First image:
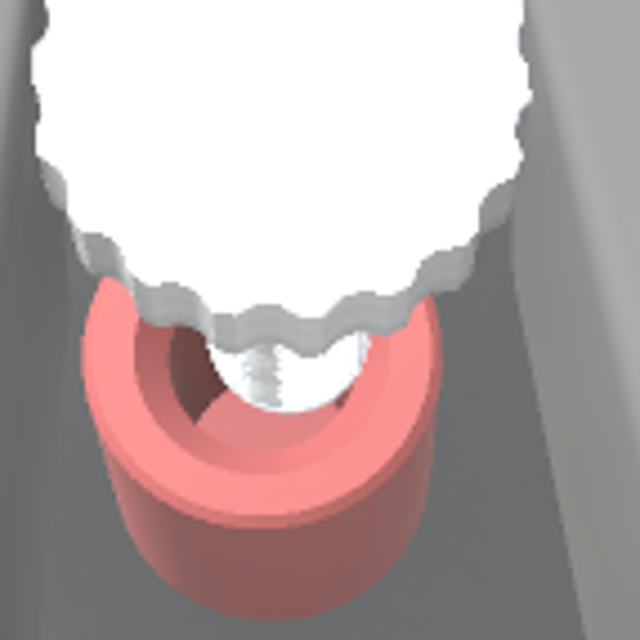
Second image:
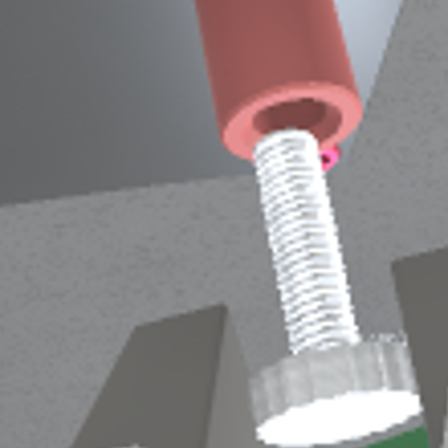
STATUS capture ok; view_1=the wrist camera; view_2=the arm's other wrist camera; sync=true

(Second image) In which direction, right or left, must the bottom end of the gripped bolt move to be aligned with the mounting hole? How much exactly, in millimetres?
1 mm right
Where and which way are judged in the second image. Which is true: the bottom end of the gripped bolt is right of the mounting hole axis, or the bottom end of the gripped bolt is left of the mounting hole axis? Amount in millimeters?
1 mm left
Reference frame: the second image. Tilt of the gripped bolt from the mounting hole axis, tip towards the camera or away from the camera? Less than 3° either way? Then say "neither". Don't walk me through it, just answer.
neither
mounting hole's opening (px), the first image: (261, 349)
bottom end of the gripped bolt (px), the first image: (289, 339)
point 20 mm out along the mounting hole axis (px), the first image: (244, 159)
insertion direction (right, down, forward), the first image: [0.02, 0.35, 0.94]
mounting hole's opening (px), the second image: (291, 127)
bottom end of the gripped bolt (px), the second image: (284, 145)
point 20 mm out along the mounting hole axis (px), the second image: (336, 326)
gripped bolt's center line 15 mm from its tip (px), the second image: (314, 292)
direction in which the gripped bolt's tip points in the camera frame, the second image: [-0.19, -0.93, 0.31]
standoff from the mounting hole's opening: 2 mm
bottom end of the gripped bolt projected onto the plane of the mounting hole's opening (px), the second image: (280, 129)
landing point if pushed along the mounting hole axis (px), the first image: (289, 352)
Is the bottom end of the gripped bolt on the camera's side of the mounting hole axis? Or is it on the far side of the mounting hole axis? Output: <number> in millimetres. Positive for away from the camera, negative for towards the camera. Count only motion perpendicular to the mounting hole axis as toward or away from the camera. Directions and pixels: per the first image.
0
